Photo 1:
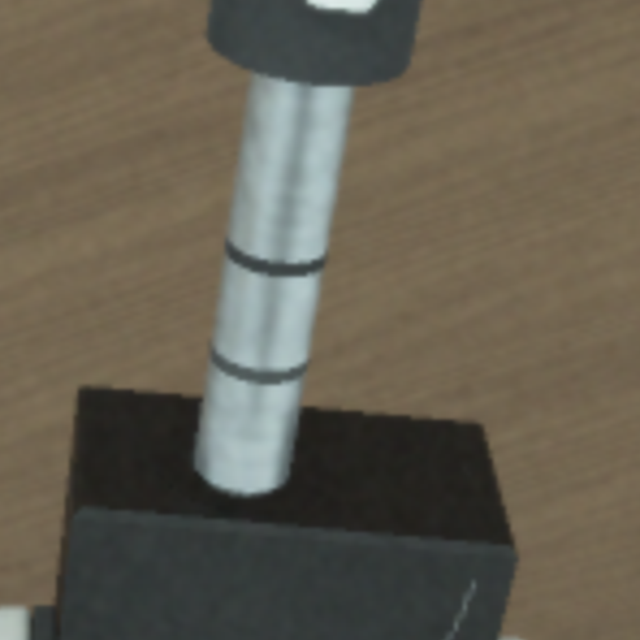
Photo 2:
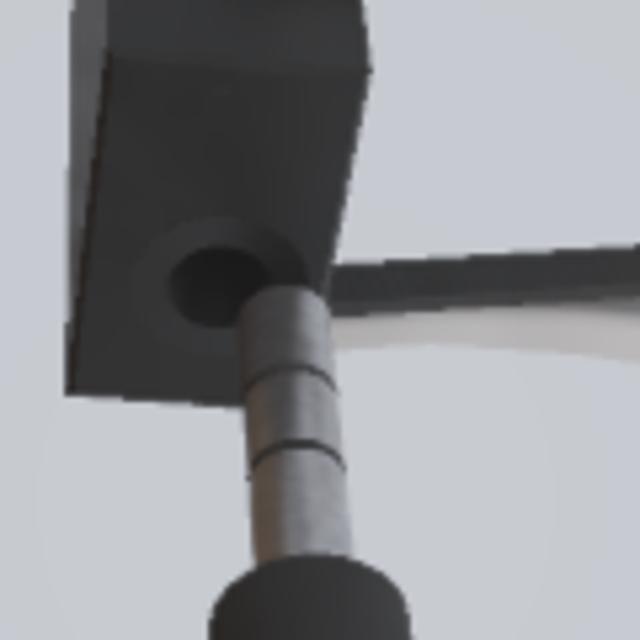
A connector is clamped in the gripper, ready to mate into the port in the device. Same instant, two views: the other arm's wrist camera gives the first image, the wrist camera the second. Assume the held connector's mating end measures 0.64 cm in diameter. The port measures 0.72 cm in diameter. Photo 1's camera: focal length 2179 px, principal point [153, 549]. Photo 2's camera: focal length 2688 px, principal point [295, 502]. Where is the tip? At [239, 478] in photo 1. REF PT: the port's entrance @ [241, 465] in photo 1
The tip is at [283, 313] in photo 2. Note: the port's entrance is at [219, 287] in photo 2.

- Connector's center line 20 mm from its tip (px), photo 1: [283, 202]
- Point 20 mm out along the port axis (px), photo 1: [284, 197]
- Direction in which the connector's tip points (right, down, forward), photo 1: [-0.11, 0.82, 0.55]
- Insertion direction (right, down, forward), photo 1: [-0.11, 0.83, 0.55]
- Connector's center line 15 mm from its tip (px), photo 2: [295, 459]
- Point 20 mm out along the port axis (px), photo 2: [229, 483]
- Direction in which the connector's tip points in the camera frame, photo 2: [-0.06, -0.68, 0.73]
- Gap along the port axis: 2 mm
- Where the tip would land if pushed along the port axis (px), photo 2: [281, 298]
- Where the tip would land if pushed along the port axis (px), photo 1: [236, 499]

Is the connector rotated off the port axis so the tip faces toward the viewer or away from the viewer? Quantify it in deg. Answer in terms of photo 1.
0°

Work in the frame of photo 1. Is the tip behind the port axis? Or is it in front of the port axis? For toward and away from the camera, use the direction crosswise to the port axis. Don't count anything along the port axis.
In front

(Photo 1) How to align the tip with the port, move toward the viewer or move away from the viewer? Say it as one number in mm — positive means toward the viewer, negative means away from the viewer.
-4
